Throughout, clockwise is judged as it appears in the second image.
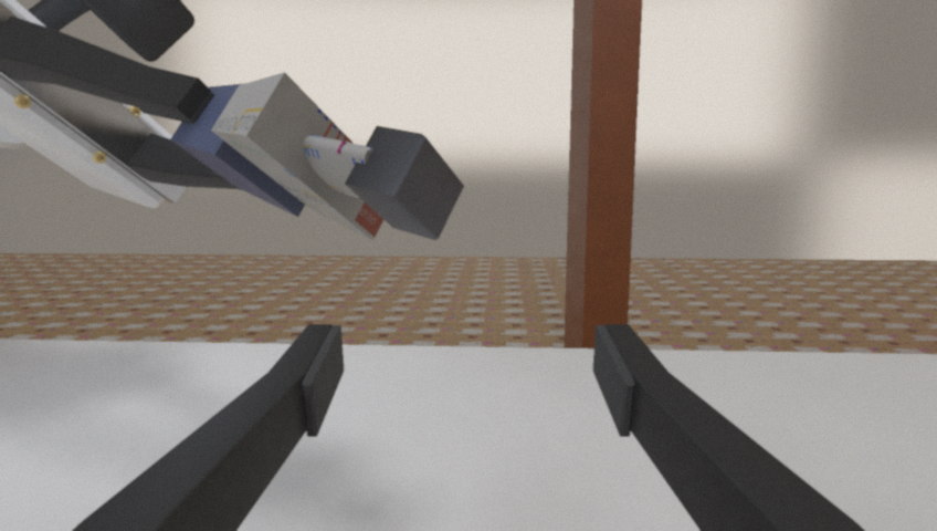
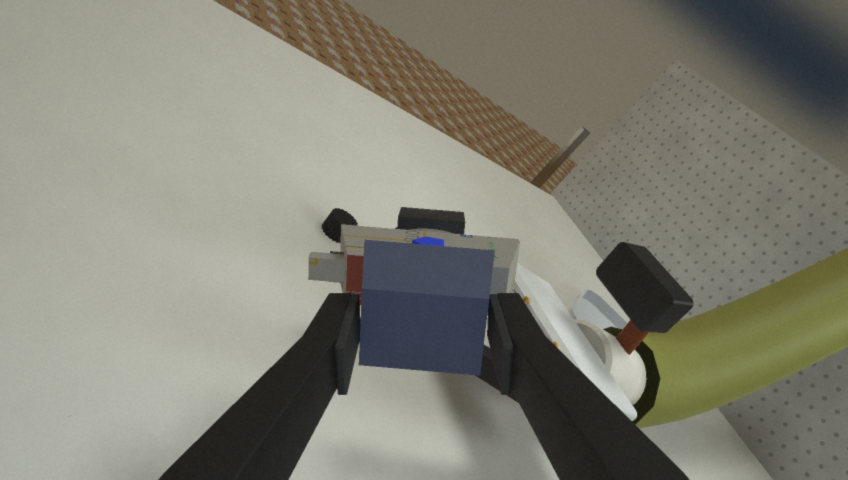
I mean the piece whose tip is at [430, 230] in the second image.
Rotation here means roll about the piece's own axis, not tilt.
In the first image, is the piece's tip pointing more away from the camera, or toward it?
Toward

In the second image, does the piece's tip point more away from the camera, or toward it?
Away

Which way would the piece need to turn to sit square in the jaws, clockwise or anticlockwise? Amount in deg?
4 deg anticlockwise

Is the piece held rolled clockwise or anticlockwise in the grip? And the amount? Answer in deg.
4 deg clockwise
